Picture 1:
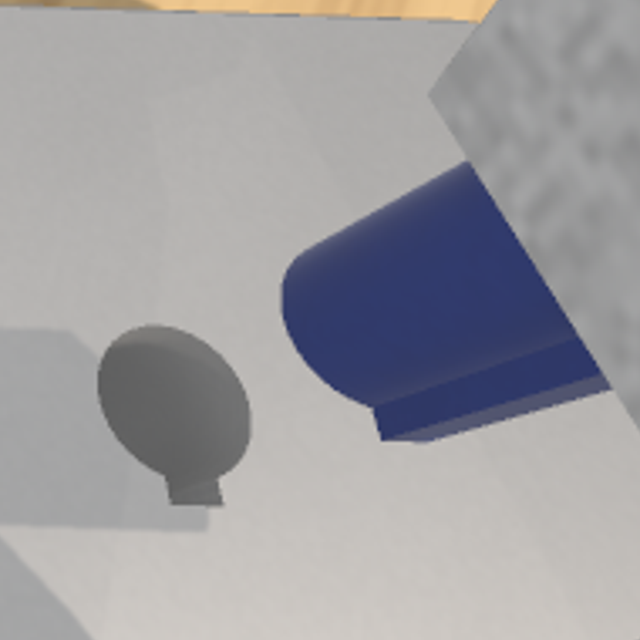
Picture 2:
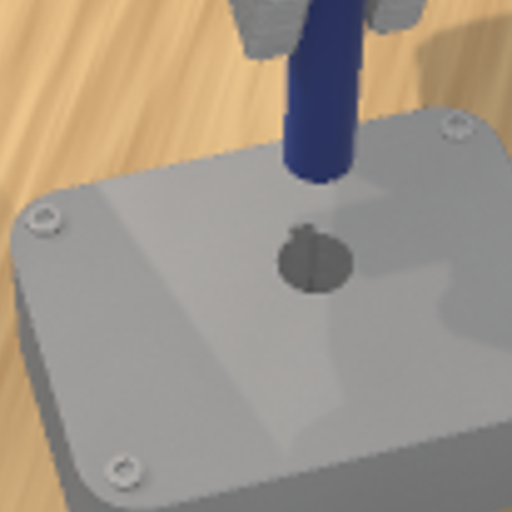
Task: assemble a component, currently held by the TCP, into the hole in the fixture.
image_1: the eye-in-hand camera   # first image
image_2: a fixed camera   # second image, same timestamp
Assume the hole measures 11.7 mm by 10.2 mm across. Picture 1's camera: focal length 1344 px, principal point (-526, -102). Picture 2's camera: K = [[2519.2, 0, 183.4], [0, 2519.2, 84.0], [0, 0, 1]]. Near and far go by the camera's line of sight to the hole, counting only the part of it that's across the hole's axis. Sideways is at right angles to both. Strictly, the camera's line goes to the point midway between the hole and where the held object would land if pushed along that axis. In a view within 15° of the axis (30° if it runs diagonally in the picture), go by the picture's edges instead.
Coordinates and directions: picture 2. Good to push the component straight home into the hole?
Yes. It's lined up and straight, so slide it straight in.
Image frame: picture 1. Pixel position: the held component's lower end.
(368, 323)
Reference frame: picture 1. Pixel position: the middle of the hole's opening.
(174, 401)
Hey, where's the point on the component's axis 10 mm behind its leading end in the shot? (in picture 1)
(487, 271)
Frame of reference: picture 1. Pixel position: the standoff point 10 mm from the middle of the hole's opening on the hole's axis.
(246, 369)
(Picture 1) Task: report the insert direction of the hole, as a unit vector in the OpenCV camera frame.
[0.00, 0.52, 0.85]
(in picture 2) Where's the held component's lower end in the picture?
(318, 155)
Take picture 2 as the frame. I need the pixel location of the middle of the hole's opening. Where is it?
(315, 262)
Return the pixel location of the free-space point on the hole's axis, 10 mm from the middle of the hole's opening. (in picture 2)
(318, 216)
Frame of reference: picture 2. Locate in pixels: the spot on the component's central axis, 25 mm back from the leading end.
(327, 22)
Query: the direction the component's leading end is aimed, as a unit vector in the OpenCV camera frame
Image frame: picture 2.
[0.00, 0.65, 0.76]
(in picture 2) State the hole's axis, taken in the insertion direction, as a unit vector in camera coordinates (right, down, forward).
[0.00, 0.65, 0.76]
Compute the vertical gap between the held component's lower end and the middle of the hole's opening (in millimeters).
22 mm
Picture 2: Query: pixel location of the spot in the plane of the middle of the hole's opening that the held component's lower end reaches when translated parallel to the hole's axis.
(312, 261)
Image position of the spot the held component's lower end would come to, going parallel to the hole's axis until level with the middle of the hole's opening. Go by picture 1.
(180, 405)
